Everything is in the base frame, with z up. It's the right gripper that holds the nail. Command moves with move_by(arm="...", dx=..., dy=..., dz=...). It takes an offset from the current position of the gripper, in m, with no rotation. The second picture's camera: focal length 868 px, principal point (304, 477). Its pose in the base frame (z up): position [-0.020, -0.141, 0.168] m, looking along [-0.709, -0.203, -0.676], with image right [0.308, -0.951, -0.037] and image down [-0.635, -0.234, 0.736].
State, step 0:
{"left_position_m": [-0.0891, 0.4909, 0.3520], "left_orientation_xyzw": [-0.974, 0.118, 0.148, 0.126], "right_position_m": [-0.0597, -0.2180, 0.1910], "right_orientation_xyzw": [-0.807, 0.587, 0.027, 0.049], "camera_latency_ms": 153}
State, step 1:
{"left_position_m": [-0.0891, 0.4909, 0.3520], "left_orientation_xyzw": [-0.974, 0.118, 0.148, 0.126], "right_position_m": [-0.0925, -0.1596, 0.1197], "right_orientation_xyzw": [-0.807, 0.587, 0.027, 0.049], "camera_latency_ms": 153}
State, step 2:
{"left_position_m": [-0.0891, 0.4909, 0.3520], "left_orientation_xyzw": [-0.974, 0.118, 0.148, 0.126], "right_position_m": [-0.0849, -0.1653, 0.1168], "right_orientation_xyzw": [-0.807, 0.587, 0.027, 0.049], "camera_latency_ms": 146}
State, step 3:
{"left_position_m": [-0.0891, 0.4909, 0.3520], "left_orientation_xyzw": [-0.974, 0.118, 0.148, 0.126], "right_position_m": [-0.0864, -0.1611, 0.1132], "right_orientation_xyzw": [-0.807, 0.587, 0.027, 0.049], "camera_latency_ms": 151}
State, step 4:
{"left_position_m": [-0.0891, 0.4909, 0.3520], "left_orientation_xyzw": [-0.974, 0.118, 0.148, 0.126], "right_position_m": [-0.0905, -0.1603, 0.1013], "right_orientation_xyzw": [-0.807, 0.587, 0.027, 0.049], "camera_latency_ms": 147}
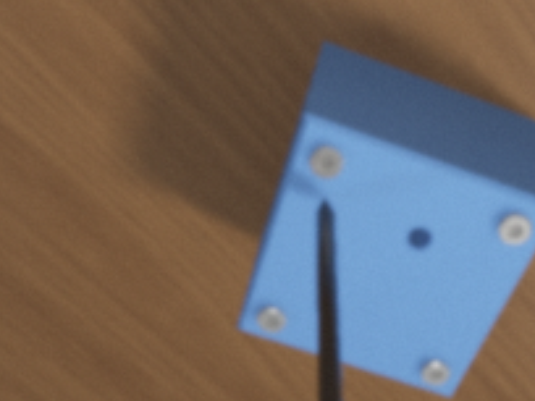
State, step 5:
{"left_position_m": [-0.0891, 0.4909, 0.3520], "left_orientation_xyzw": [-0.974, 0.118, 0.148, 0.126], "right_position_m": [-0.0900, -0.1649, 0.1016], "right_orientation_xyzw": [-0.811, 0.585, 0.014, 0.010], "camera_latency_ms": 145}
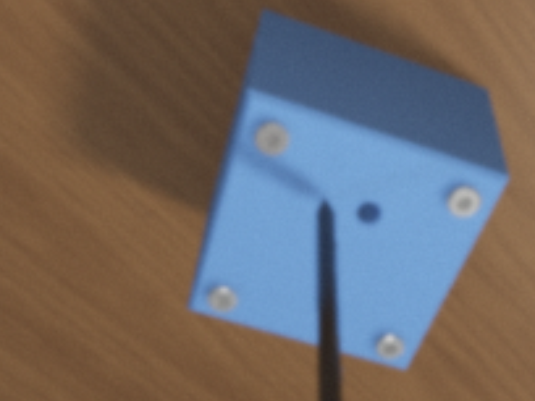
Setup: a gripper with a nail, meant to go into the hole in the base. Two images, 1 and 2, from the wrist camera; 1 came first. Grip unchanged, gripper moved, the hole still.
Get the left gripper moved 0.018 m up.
move_by(arm="left", dx=0.0000, dy=0.0000, dz=0.0180)

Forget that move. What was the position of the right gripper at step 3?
[-0.0864, -0.1611, 0.1132]

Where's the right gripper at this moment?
[-0.0900, -0.1649, 0.1016]

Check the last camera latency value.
145 ms

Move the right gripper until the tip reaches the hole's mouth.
move_by(arm="right", dx=-0.0003, dy=-0.0077, dz=-0.0002)
